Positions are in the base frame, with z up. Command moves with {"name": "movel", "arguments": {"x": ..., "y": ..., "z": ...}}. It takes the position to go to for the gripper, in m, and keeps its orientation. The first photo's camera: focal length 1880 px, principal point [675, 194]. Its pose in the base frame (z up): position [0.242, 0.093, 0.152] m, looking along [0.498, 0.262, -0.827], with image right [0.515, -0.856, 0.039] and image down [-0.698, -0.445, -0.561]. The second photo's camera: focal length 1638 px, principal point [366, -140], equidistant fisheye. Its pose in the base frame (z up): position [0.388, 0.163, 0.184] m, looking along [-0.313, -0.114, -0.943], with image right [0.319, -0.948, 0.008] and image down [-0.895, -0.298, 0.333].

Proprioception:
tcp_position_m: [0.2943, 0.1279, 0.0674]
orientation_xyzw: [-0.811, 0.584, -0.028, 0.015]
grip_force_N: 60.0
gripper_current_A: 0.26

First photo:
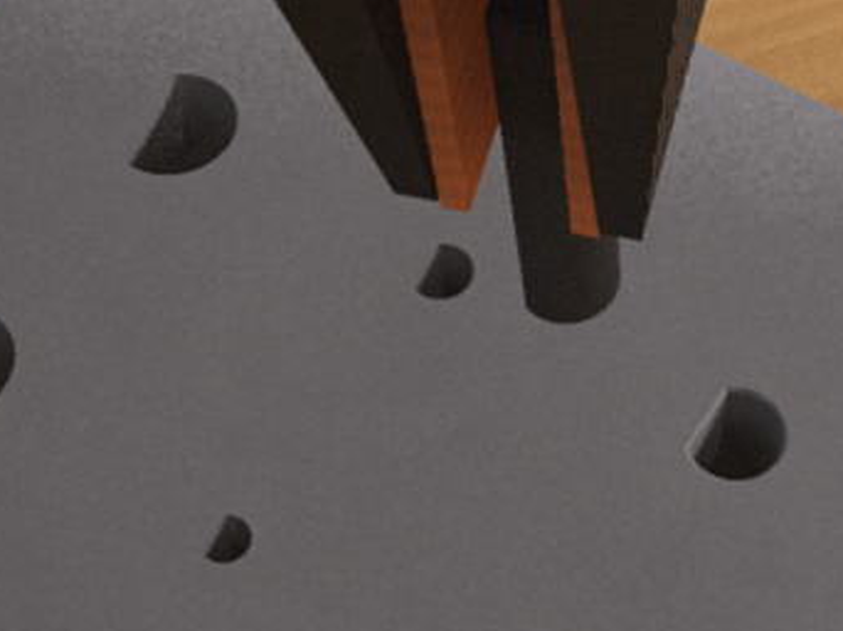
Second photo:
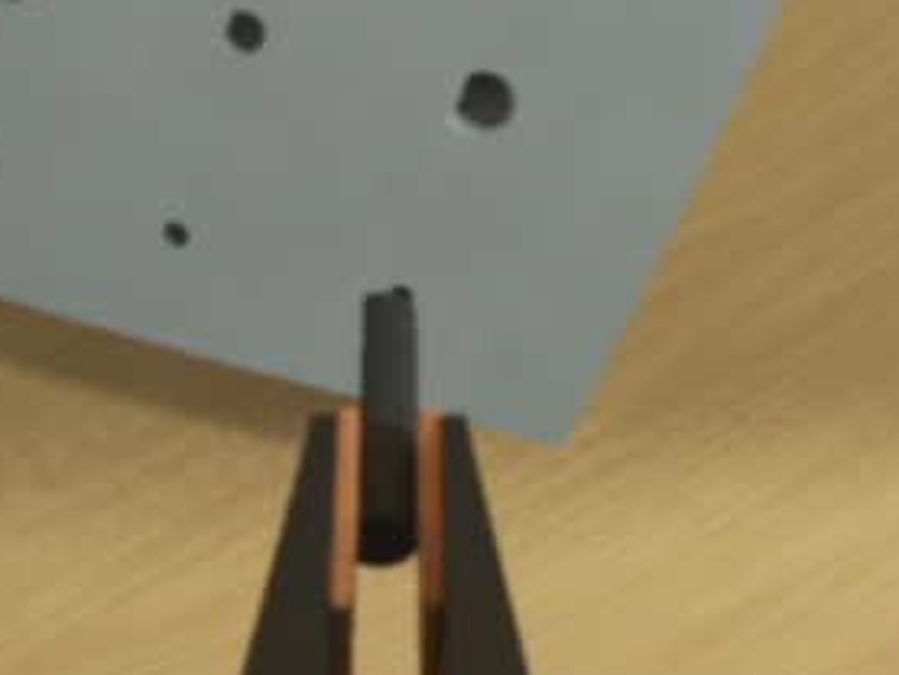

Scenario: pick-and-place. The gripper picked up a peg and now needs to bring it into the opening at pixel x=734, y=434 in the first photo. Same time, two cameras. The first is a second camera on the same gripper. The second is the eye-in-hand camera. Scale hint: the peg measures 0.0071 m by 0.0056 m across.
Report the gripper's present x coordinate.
0.2943
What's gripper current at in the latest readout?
0.26 A
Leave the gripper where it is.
{"name": "movel", "arguments": {"x": 0.2943, "y": 0.1279, "z": 0.0674}}
